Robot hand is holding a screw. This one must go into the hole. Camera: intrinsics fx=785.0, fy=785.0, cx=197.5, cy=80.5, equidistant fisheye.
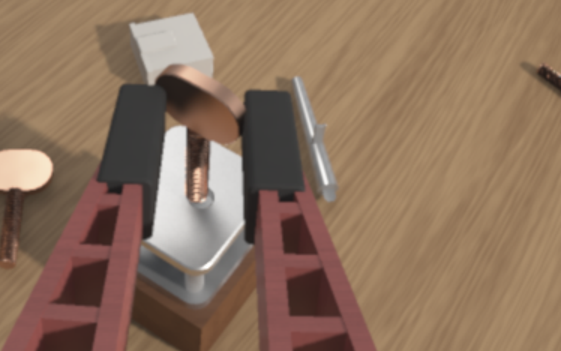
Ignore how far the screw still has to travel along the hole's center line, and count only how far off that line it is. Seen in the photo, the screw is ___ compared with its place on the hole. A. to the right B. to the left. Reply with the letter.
B

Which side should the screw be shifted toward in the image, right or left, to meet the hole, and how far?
Right, 1.2 mm

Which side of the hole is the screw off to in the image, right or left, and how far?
Left, 1.2 mm
